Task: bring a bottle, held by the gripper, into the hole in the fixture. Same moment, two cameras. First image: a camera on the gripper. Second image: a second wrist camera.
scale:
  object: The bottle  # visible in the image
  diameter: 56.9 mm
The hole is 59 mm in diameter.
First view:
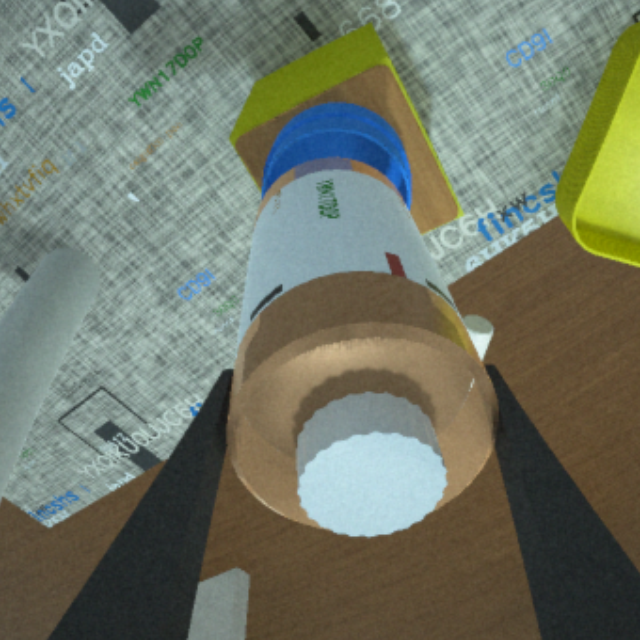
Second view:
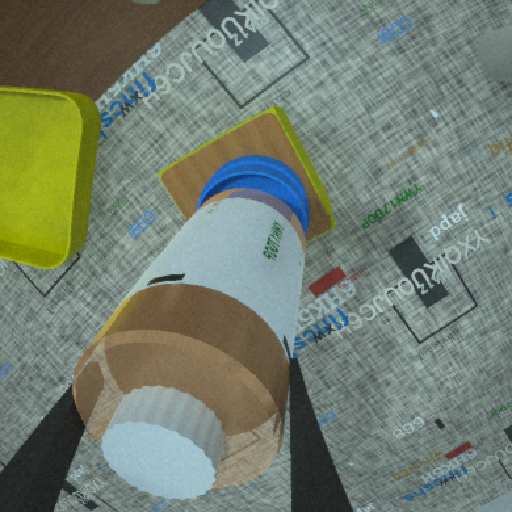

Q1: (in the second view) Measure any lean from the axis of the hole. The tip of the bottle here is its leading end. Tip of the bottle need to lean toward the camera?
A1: No

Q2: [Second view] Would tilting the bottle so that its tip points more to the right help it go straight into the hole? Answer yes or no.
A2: no
